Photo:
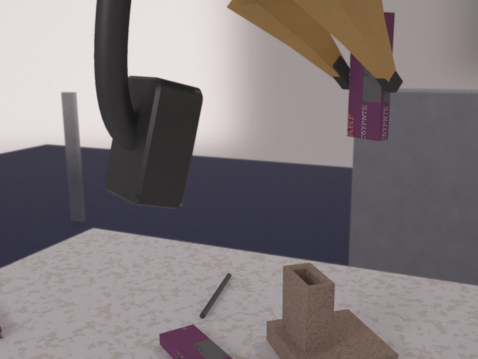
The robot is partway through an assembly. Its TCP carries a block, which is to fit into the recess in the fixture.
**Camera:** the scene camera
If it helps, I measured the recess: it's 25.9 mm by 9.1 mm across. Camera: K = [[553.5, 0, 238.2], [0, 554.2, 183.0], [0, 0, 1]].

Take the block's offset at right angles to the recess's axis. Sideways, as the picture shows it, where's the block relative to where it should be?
Too far right
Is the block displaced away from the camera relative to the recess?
Yes
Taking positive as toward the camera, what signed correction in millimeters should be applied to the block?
+16 mm
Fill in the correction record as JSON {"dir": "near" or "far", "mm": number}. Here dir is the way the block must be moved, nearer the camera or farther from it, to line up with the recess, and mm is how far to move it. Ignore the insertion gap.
{"dir": "near", "mm": 16}
